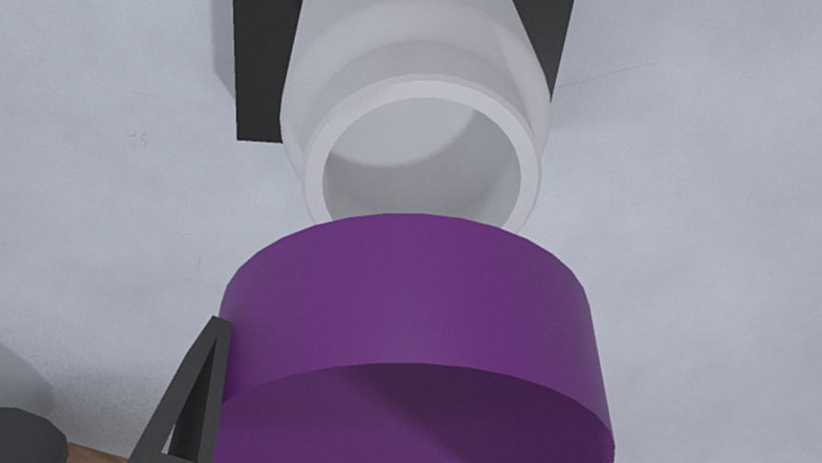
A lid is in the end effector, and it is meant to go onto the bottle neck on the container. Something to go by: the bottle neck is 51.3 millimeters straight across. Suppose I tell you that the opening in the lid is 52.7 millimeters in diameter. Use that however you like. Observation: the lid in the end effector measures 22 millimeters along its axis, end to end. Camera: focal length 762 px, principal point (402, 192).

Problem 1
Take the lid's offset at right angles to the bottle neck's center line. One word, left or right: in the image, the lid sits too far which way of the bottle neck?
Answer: left
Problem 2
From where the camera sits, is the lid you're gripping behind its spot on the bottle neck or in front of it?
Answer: In front
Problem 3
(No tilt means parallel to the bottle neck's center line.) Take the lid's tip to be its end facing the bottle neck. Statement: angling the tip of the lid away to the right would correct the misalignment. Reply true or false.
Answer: false
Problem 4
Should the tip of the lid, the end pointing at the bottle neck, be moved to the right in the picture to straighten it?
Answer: No
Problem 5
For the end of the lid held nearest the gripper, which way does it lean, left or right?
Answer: left
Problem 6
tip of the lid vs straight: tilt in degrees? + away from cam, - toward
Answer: -14°
